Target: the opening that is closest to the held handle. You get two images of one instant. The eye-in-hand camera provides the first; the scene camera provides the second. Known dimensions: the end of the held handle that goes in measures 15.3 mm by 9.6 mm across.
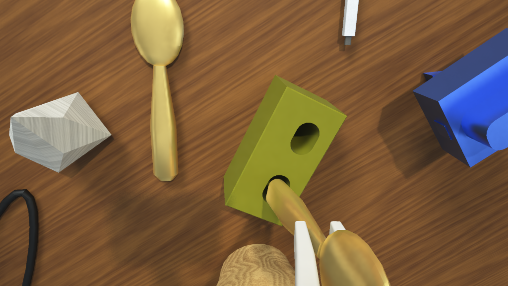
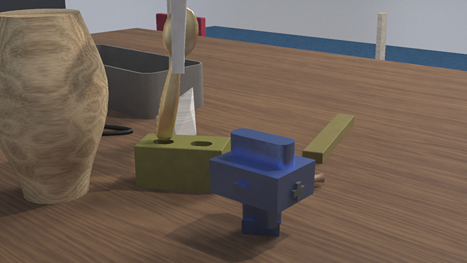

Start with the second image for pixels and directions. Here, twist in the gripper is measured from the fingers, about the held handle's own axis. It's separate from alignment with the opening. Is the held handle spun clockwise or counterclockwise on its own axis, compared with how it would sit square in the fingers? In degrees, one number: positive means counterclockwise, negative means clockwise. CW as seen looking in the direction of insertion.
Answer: -11
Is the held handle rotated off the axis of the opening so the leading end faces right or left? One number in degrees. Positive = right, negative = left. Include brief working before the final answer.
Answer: Leading end at [163, 139]
50 mm back along its center line: [172, 82]
If it were straight, that would be at [160, 80]
The difference has a component of 11.9 px right
At about 1.24 px/mm, that's 11.9 / 1.24 = 9.6 mm
Its rear end leans asin(9.6 / 50) = 11° that way, so its leading end points left
=> -11
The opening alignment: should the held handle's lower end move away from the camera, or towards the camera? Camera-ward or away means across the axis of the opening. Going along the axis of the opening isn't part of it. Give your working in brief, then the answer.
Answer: The second image: leading end at [163, 139], opening at [162, 141]
The first image: leading end at [273, 190], opening at [276, 189]
Let g be the gap along the axis, d the offset away from the second image's camera, and s the offset to the right in the second image
s ≈ 0.5 mm
In the second image it looks 2.2 mm out along the axis: 0.95 g + 0.31 d = 2.2
In the first image it looks -1.3 mm across the axis (right is positive): -0.89 d + 0.45 s = -1.3
Solving: g = 1.8 mm, d = 1.7 mm
=> Towards
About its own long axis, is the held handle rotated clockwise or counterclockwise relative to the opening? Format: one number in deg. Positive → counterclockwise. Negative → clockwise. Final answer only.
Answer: 13
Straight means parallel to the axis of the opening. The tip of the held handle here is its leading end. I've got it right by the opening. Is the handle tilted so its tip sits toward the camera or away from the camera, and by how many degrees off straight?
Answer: Tip away from the camera, 4°
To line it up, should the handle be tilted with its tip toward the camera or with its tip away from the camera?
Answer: Tilt it 4° with its tip toward the camera.
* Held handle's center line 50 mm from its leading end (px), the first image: [304, 227]
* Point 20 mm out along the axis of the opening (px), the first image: [282, 208]
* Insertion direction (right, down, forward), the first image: [-0.10, -0.35, 0.93]
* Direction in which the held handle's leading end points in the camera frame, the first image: [-0.19, -0.17, 0.97]
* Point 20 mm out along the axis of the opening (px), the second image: [161, 118]
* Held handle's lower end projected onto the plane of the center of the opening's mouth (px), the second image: [163, 141]
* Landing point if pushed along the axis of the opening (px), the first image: [273, 188]
